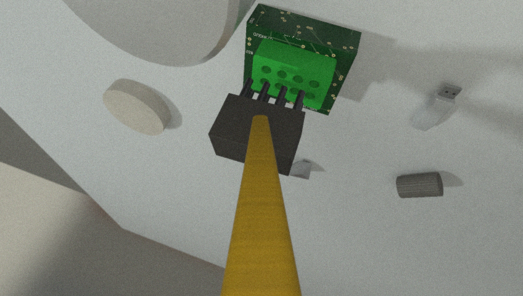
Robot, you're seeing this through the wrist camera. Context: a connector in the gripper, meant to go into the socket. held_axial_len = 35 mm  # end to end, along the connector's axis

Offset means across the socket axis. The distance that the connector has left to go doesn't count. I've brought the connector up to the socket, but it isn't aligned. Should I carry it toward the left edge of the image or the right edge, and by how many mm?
The right edge, 4 mm
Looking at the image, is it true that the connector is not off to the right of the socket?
Yes
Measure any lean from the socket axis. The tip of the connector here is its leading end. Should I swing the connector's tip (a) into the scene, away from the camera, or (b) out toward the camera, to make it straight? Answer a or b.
a
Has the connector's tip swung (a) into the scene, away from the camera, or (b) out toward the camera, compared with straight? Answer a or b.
b
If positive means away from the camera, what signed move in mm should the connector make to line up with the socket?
+4 mm
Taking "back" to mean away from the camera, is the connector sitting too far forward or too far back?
too far forward
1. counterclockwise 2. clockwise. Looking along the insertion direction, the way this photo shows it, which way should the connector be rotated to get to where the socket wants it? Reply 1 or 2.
2
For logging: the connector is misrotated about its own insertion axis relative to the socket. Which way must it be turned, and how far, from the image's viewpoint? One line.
clockwise 6 degrees
